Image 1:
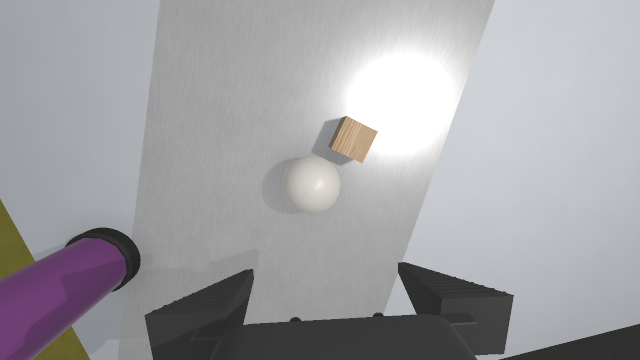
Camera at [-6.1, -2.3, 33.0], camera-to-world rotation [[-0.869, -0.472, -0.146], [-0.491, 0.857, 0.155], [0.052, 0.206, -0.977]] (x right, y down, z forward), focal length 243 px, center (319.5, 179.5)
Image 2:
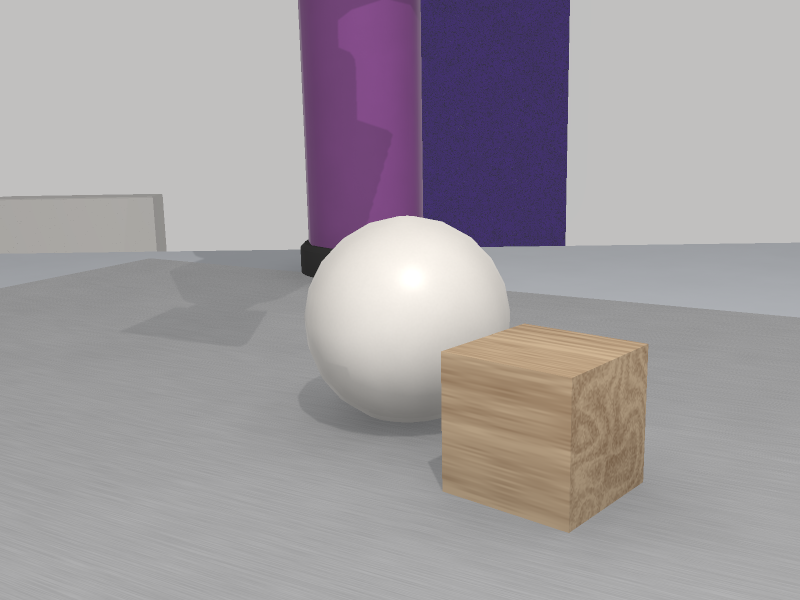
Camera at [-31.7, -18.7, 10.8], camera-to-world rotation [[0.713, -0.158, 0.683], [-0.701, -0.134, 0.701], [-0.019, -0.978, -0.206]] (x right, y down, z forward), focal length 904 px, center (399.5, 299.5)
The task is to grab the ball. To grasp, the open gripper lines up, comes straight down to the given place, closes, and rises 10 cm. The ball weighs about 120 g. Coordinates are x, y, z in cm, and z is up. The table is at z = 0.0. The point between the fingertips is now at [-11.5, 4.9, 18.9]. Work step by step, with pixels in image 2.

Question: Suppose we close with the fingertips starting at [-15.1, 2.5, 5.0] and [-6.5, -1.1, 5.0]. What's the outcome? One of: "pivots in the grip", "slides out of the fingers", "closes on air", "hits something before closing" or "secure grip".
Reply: Open fingertips: [303, 306] and [568, 280]
Their height above the table: 5.0 cm
Way in: clear.
The fingers overlap it by 1.1 cm from their tips.
They meet a corner or a slope.
That's too steep for friction to hold.
Answer: slides out of the fingers
